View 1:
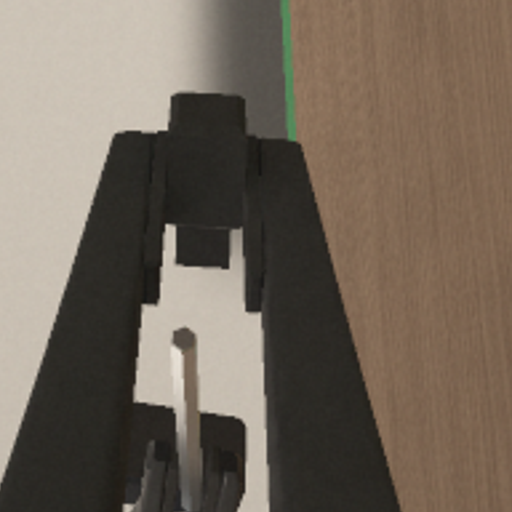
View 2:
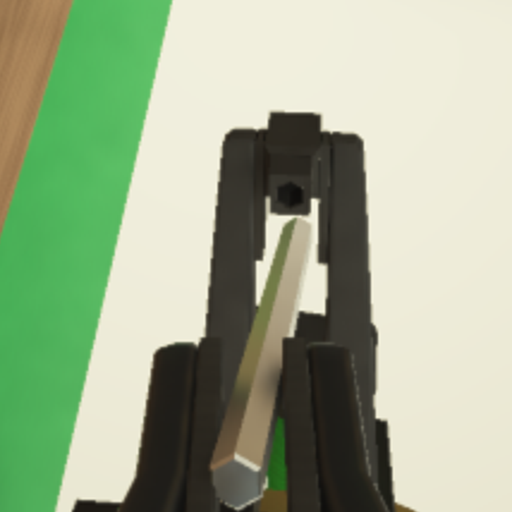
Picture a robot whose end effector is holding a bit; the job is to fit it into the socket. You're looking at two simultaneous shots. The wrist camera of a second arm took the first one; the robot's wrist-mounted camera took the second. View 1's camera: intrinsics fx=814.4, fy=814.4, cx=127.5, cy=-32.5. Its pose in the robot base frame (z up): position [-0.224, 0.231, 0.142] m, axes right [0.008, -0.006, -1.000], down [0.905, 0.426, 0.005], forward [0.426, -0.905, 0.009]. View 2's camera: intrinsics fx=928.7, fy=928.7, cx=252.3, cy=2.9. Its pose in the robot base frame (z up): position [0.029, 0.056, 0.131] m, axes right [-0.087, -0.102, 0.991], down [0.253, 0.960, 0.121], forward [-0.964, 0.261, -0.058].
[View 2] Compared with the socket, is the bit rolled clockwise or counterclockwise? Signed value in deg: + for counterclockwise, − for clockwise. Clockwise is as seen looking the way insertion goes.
4

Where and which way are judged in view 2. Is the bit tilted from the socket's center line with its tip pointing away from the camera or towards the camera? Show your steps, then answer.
Tip at [298, 231]
50 mm back along its center line: [260, 383]
If it were straight, that would be at [277, 506]
The difference has a component of 103.1 px towards the camera
At about 7.25 px/mm, that's 103.1 / 7.25 = 14.2 mm
Its back end leans asin(14.2 / 50) = 16° that way, so its tip points away from the camera
Answer: away

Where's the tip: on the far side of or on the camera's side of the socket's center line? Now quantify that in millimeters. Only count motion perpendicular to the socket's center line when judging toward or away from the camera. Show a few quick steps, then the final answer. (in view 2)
View 2: tip at [298, 231], socket at [289, 195]
View 1: tip at [183, 338], socket at [202, 247]
Let g be the gap along the axis, d the offset away from view 2's camera, and s the offset to the right in view 2
s ≈ 2.0 mm
In view 2 it looks 5.3 mm out along the axis: 0.54 g + 0.84 d - 0.01 s = 5.3
In view 1 it looks 15.5 mm out along the axis: 0.79 g + 0.61 d + 0.04 s = 15.5
Solving: g = 29.0 mm, d = -12.3 mm
Answer: 12.3 mm to the camera's side

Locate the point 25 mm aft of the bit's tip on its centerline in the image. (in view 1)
[187, 408]

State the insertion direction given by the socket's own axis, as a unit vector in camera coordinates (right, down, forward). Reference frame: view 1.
[0.00, -0.95, -0.32]

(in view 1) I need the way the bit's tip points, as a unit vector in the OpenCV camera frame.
[-0.07, -0.81, -0.58]

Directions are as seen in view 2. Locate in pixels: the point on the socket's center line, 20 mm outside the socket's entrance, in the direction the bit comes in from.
[283, 259]

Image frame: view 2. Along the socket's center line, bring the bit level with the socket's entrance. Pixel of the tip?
[305, 140]

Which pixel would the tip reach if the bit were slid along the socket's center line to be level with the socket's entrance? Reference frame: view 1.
[187, 200]
